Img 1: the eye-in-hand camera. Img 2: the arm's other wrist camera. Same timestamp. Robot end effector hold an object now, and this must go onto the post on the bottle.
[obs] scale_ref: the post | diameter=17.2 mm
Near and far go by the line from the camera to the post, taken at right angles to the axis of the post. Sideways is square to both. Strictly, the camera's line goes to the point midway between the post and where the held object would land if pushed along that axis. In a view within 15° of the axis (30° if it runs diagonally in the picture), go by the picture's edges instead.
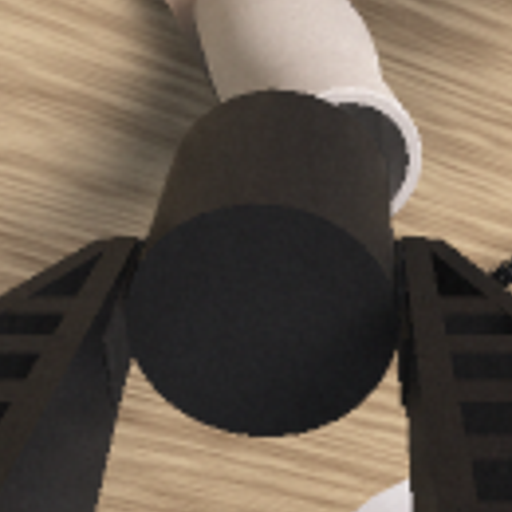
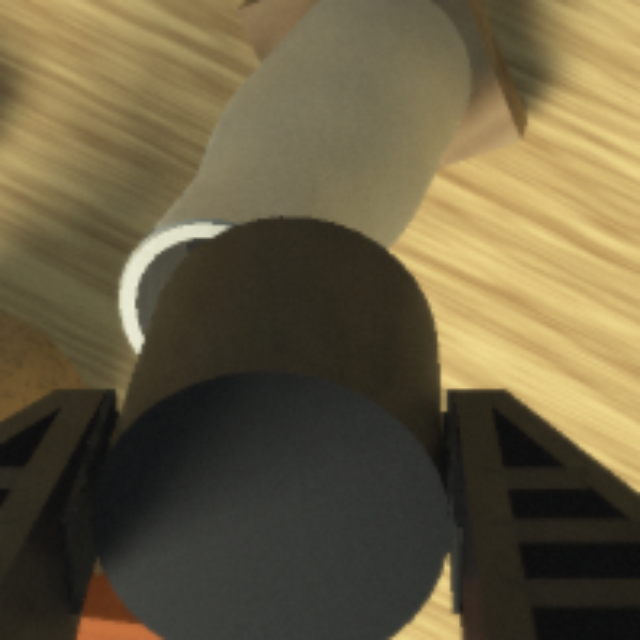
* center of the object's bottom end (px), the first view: (279, 192)
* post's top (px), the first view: (345, 165)
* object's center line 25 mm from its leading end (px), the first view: (263, 319)
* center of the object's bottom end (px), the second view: (294, 350)
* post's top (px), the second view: (217, 317)
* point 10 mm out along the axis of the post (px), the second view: (179, 373)
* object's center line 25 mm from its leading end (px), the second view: (272, 521)
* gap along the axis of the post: 5.2 mm
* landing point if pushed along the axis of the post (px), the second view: (310, 321)
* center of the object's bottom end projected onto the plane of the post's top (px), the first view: (272, 173)
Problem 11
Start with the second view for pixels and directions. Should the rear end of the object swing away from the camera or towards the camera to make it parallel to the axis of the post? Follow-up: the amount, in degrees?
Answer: away, 7 degrees
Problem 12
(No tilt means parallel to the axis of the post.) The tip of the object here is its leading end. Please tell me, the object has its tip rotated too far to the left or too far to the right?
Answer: Too far to the left.
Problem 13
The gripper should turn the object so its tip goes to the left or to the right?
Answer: So the tip goes to the right.
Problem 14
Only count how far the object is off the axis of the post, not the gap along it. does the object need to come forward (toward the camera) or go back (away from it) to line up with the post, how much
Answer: back, 4.2 mm
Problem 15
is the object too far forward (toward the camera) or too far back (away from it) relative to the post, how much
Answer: too far forward, 4.2 mm
